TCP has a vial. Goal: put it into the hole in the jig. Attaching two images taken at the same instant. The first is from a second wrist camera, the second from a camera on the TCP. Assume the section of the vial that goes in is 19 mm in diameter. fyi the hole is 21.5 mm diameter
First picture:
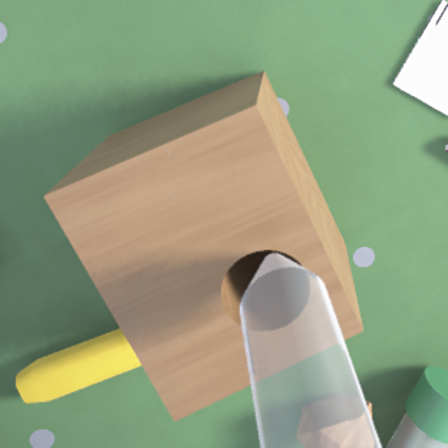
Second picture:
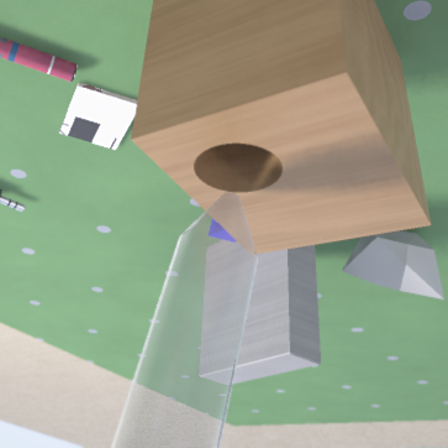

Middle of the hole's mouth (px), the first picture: (266, 291)
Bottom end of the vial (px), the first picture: (273, 261)
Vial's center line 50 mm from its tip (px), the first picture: (312, 416)
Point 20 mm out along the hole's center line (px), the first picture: (263, 331)
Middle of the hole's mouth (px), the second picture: (237, 169)
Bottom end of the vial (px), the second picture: (231, 198)
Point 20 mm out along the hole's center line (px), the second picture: (235, 243)
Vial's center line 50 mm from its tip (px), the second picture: (181, 386)
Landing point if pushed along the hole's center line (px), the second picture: (231, 188)
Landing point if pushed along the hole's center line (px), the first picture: (273, 256)
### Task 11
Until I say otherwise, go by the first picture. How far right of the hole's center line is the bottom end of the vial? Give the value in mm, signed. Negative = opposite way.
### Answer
1.4
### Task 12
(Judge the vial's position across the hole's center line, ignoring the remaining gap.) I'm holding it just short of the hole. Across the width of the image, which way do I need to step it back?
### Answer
To the left.
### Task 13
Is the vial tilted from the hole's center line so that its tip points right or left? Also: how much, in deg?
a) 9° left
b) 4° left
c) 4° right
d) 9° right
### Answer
a
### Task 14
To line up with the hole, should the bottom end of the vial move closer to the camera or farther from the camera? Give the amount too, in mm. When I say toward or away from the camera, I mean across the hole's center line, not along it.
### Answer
Farther, 9.0 mm
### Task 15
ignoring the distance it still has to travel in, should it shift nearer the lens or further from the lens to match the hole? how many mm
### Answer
further from the lens, 9.0 mm
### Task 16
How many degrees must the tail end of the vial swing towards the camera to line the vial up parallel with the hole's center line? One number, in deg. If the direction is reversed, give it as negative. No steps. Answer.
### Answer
10
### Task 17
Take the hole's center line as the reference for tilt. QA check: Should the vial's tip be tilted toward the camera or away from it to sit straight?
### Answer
The tip should be tilted 10° away from the camera.
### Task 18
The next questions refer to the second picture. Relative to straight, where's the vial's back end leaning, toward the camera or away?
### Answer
It's leaning toward the camera.
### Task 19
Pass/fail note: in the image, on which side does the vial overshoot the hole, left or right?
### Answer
Left
